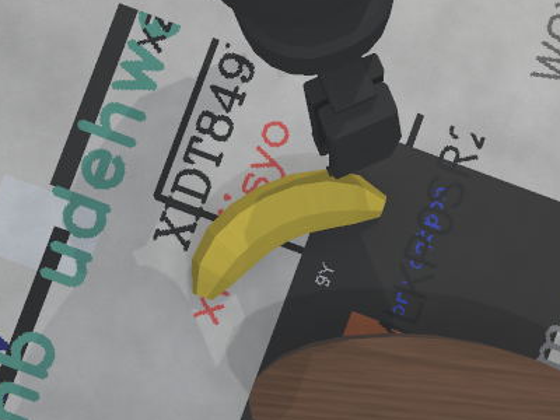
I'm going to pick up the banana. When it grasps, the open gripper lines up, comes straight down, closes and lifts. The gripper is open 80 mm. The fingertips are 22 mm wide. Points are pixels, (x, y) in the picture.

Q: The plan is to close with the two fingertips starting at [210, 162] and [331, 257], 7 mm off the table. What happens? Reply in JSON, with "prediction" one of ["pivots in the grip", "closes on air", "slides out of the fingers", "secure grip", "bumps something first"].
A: {"prediction": "secure grip"}
